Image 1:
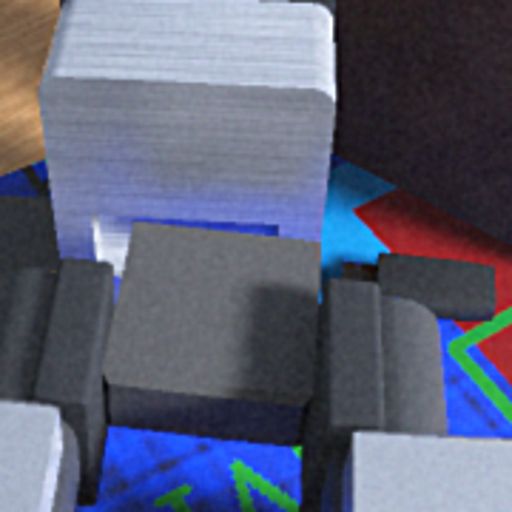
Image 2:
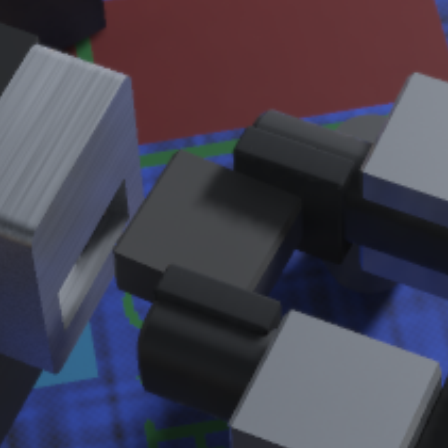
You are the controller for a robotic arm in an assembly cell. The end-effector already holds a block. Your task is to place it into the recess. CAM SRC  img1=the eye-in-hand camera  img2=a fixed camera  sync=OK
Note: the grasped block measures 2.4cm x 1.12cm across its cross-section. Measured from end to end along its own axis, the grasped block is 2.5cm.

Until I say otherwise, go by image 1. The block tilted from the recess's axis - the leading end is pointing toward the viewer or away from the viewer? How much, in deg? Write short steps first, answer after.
Leading end at (225, 255)
20 mm back along its center line: (208, 381)
If it were straight, that would be at (215, 381)
The difference has a component of 0.6 px away from the viewer
At about 4.72 px/mm, that's 0.6 / 4.72 = 0.1 mm
Its back end leans asin(0.1 / 20) = 0° that way
Answer: 0°
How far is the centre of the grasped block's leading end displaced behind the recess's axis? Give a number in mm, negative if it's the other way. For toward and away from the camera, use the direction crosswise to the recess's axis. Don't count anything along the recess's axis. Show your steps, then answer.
Image 1: leading end at (225, 255), recess at (185, 251)
Image 2: leading end at (144, 216), recess at (94, 254)
Let g be the gap along the axis, d the offset away from image 1's camera, and s the offset to the right in image 1
s ≈ 5.4 mm
In image 1 it looks -0.1 mm out along the axis: 0.75 g + 0.66 d - 0.02 s = -0.1
In image 2 it looks 5.7 mm out along the axis: 0.96 g + 0.25 d + 0.16 s = 5.7
Solving: g = 7.2 mm, d = -8.1 mm
Answer: -8.1
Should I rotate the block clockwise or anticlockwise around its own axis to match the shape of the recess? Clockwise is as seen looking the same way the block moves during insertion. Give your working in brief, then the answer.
Across its leading end, its midline runs from (141, 245) to (309, 264)
Matched to the recess, that would run from (141, 247) to (309, 261)
So it's rolled about 2° clockwise
Answer: anticlockwise
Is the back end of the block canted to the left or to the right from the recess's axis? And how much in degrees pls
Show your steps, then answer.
Leading end at (225, 255)
20 mm back along its center line: (208, 381)
If it were straight, that would be at (215, 381)
The difference has a component of 6.8 px to the left
At about 8.43 px/mm, that's 6.8 / 8.43 = 0.8 mm
Its back end leans asin(0.8 / 20) = 2° that way, so its leading end points to the right
Answer: 2° left
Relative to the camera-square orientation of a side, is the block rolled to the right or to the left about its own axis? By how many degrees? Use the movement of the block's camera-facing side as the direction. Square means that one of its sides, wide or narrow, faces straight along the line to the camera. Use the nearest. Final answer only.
2° left
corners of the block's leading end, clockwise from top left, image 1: (141, 221), (313, 240), (305, 286), (141, 268)
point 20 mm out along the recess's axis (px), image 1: (172, 367)
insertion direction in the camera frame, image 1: [0.09, -0.70, 0.71]
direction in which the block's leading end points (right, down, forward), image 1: [0.13, -0.70, 0.71]
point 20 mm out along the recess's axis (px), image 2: (198, 293)
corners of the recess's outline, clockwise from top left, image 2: (124, 177), (129, 217), (64, 332), (58, 293)
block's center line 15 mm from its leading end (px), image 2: (221, 248)
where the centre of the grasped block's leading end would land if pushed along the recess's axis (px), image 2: (106, 202)
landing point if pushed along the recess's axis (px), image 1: (228, 214)
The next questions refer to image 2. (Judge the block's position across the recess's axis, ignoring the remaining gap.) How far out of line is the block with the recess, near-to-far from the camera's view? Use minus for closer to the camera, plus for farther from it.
-4.2 mm
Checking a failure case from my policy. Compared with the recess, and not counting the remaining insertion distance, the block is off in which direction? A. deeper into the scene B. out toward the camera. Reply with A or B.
B
